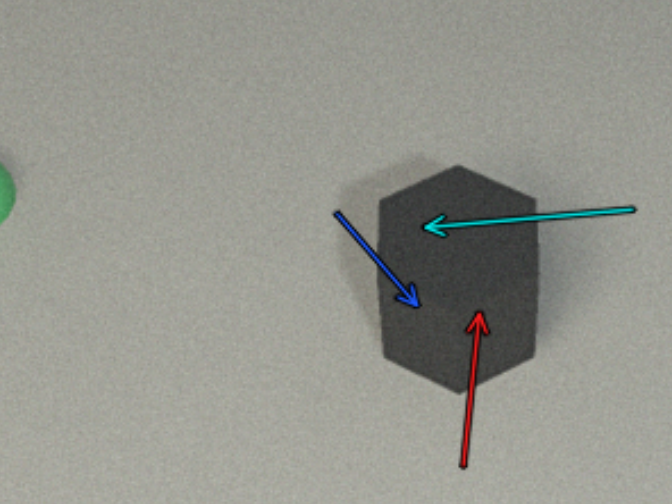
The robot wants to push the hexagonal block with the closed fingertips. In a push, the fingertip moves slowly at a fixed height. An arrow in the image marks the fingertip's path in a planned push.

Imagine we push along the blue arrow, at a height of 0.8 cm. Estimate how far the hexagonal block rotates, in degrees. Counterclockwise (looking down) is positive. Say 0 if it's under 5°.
27
